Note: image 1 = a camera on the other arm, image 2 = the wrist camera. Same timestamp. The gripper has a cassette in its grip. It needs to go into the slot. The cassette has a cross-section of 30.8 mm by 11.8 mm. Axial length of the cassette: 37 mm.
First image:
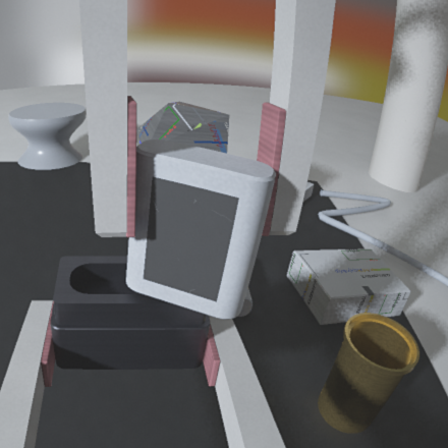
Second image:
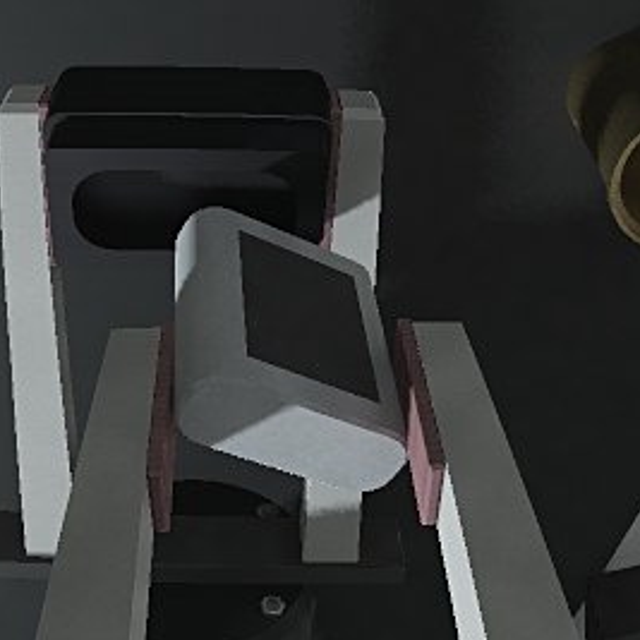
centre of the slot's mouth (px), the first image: (130, 277)
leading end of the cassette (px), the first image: (183, 293)
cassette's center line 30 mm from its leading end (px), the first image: (201, 185)
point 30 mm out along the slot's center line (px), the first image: (132, 175)
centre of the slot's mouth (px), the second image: (184, 212)
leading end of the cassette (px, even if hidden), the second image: (275, 263)
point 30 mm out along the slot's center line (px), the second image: (174, 348)
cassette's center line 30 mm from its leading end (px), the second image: (291, 401)
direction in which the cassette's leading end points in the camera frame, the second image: [-0.07, -0.66, 0.75]
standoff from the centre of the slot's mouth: 1.2 mm
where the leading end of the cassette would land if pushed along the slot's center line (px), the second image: (274, 258)
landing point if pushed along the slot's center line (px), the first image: (183, 296)

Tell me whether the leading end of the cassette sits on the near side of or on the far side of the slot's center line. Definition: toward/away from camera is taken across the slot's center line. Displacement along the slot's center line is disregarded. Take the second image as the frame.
far side

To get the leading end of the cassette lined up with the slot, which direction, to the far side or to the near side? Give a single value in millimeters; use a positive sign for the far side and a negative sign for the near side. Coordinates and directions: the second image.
-8.3

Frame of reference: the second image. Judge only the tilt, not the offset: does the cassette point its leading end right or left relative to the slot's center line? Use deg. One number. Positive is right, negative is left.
-2.3

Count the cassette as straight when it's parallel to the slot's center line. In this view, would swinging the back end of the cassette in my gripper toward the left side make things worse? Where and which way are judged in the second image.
No

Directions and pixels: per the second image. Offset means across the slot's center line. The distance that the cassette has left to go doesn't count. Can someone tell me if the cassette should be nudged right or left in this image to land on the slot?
It should be nudged left.

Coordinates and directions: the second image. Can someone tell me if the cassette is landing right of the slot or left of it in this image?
It's landing right of it.

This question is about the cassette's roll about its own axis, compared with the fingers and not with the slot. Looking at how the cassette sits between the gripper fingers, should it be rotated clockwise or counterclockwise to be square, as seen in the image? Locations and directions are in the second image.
Counterclockwise

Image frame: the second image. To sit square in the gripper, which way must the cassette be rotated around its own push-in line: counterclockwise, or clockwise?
It must be rotated counterclockwise, by 28.6 degrees.

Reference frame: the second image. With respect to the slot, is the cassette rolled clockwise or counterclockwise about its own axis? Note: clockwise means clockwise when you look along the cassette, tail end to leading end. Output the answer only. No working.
clockwise

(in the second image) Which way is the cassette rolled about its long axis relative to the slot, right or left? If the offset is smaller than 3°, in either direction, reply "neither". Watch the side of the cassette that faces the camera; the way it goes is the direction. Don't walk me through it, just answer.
right

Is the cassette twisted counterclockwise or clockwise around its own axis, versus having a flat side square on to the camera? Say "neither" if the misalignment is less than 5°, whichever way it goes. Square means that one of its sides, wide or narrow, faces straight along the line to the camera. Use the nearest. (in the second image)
clockwise

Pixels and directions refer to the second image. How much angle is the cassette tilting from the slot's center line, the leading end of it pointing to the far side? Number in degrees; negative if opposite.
+0.9

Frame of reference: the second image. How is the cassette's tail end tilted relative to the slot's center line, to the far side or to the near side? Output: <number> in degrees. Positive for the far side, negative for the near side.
-0.9
